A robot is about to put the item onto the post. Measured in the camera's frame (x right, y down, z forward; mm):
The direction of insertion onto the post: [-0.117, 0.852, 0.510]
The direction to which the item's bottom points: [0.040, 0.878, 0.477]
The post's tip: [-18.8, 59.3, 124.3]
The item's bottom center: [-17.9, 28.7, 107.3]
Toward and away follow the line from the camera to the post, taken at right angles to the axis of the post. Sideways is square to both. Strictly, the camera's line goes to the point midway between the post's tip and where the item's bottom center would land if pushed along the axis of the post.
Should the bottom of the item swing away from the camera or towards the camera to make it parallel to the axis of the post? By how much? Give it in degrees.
away, 3°
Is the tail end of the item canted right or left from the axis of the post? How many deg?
left, 9°
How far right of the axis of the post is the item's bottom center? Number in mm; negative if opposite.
-3
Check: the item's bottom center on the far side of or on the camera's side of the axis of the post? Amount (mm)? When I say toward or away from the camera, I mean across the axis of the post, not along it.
far side, 1 mm
